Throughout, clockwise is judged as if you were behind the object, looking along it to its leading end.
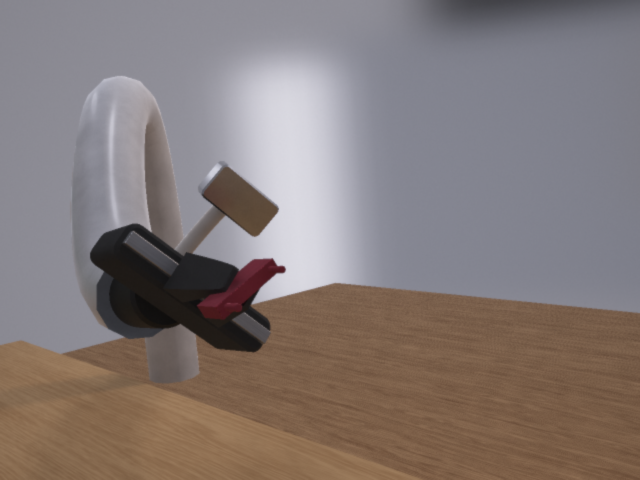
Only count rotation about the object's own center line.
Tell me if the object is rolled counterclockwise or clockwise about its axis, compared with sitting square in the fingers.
counterclockwise
